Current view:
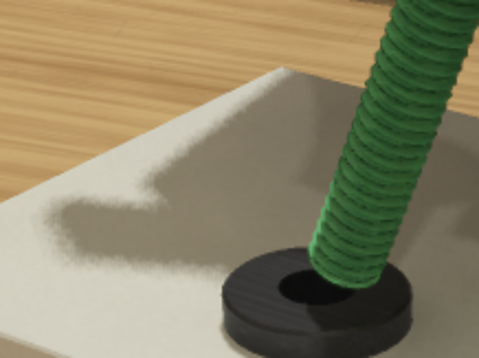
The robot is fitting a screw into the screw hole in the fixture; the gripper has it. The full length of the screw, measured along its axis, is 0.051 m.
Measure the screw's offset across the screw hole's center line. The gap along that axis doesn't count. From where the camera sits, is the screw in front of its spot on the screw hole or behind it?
in front
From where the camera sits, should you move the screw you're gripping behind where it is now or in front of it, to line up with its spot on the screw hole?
Behind
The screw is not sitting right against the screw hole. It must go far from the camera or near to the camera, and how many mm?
Far from the camera, by 2 mm.
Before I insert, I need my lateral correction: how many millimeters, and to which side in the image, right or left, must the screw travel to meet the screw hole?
3 mm, left
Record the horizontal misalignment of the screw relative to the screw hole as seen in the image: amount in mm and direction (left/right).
3 mm right
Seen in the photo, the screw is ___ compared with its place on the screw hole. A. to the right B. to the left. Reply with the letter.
A
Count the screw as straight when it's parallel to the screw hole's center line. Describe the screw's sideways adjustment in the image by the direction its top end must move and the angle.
Left, 17°
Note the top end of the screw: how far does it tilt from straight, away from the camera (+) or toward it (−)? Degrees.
-11°
